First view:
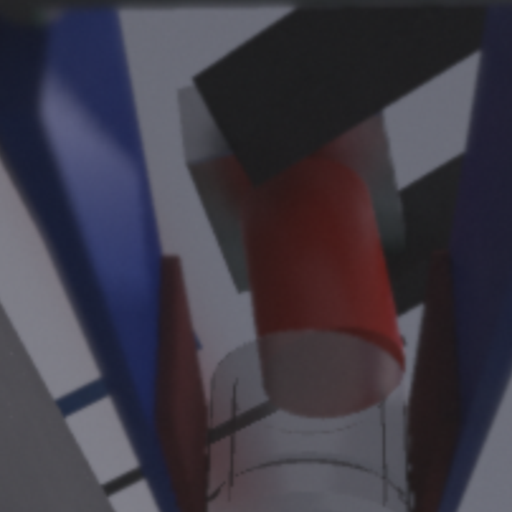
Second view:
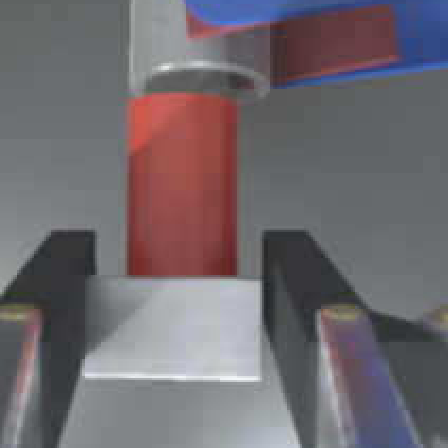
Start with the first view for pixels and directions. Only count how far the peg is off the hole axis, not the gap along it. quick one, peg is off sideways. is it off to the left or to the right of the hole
to the right

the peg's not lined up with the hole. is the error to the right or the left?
to the right

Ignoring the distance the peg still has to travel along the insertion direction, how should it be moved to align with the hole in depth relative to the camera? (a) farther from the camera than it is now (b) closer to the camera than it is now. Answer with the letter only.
b

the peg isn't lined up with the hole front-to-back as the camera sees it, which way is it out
back, away from the camera

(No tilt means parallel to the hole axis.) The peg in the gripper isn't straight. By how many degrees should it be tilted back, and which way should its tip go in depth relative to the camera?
3°, tip away from the camera

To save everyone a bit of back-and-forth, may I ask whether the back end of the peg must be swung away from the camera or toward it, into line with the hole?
Toward

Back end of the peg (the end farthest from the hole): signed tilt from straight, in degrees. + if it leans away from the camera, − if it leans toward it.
3°

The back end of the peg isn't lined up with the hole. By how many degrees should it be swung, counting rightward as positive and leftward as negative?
+8°

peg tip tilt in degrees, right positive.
8

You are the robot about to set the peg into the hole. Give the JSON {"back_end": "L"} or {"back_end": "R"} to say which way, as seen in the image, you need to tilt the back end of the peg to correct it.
{"back_end": "R"}
